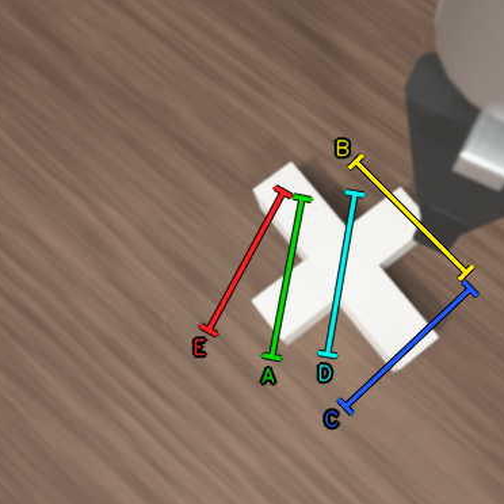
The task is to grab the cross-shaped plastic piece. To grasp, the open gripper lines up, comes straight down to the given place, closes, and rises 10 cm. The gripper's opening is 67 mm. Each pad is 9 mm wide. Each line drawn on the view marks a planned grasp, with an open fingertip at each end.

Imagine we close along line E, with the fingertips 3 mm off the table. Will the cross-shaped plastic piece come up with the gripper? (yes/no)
no
